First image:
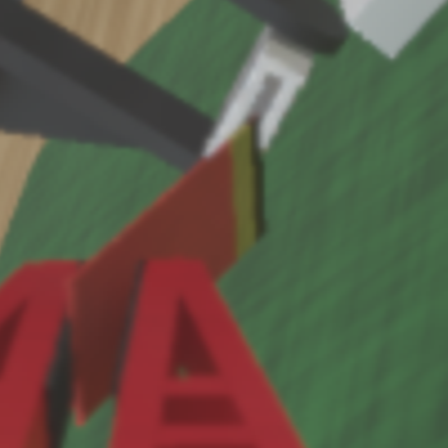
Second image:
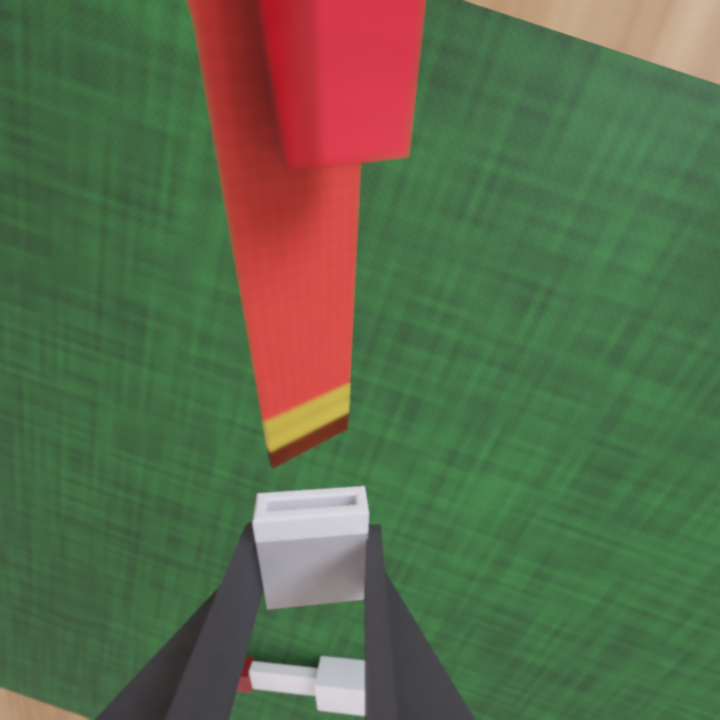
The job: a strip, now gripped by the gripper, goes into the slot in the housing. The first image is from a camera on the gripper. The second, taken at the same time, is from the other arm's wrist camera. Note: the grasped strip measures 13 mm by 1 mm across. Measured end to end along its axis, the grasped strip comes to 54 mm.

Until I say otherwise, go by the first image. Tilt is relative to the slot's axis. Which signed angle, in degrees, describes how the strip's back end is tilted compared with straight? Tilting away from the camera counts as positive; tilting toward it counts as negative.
-2°
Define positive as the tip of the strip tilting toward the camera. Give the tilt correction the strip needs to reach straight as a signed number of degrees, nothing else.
2
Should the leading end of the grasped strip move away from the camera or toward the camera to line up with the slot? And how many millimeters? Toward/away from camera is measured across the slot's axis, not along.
Toward, 1 mm
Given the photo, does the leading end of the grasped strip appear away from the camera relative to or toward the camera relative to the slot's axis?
Away
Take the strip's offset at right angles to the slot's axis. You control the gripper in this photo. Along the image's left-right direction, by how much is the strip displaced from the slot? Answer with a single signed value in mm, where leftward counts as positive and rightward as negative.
-2 mm
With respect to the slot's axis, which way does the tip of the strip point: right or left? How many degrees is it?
Right, 11°
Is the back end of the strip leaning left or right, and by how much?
Left, 11°
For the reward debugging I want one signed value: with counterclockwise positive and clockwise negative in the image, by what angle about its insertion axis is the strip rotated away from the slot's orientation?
30°
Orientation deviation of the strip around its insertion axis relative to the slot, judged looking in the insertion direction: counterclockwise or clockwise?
counterclockwise
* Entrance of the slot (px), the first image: (249, 129)
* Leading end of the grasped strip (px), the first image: (259, 173)
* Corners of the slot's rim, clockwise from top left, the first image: (270, 73), (286, 82), (229, 184), (213, 176)
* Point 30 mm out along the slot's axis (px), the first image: (212, 239)
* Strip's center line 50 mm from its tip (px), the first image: (89, 338)
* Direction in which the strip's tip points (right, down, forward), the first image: [0.26, -0.34, 0.90]
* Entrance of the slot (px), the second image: (311, 501)
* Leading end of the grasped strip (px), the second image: (310, 445)
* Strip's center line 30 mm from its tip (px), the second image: (301, 260)
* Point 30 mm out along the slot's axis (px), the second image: (303, 327)
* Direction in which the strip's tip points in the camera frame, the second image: [-0.05, 0.76, 0.64]
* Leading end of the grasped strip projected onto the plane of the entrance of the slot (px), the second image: (312, 489)
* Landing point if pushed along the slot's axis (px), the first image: (269, 141)
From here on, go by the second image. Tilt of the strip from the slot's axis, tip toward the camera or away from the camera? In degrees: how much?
Away, 11°
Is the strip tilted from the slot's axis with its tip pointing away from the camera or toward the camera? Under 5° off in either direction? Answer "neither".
Away
